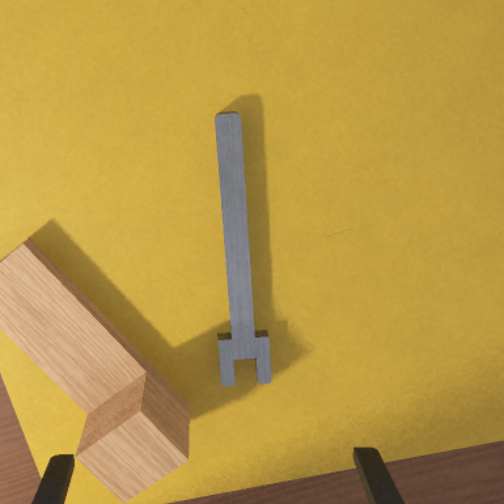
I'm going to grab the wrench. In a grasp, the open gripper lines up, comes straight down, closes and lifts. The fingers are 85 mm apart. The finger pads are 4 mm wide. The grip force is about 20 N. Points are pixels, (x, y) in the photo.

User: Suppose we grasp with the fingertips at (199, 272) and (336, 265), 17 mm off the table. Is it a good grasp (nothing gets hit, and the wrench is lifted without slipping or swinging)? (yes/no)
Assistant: no
